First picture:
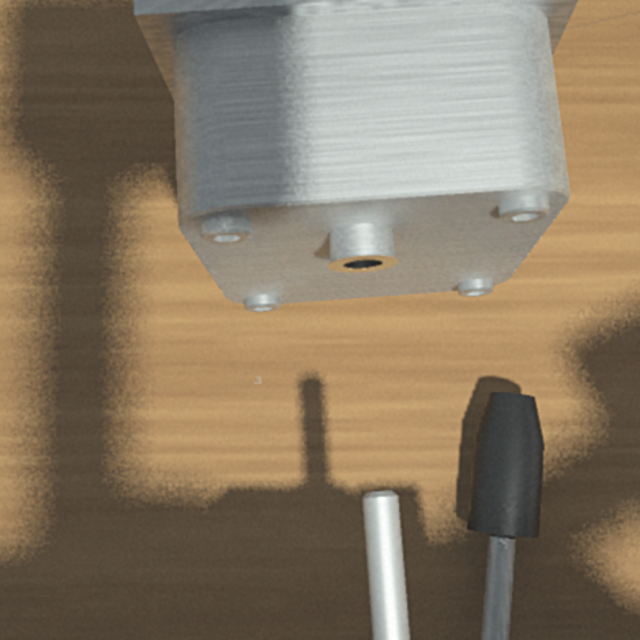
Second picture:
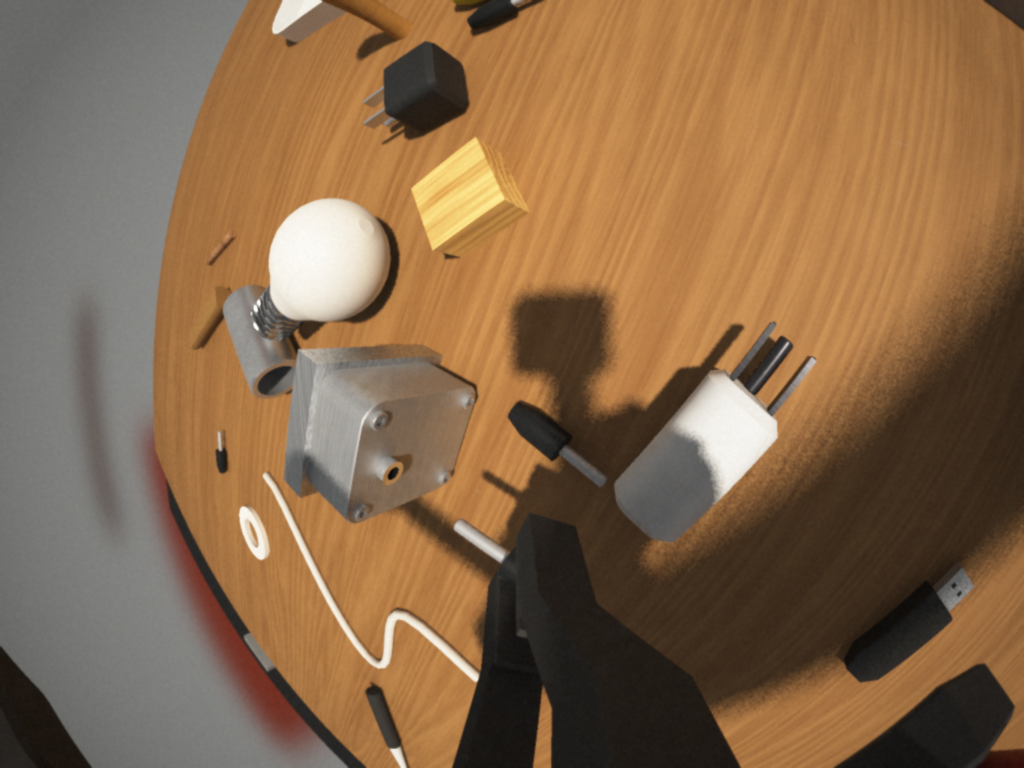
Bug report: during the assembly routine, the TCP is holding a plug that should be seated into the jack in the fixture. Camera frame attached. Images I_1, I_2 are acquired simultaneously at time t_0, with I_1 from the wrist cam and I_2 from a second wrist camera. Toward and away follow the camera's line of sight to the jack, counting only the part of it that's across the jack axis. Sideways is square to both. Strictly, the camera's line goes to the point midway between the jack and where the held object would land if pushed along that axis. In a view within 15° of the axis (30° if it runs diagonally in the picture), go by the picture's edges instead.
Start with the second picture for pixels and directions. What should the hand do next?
It's lined up and straight, so push it straight in.
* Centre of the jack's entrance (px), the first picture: [362, 263]
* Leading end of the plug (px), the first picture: [379, 491]
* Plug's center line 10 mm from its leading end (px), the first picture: [387, 585]
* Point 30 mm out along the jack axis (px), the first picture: [383, 526]
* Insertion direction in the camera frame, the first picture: [-0.07, -0.97, 0.22]
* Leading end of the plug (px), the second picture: [457, 523]
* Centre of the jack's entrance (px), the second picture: [393, 473]
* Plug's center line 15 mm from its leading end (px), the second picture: [500, 554]
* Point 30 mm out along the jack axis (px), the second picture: [468, 530]
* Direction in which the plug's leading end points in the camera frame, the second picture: [-0.80, -0.42, 0.43]
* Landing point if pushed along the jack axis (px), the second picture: [392, 474]
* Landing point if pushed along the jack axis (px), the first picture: [361, 263]
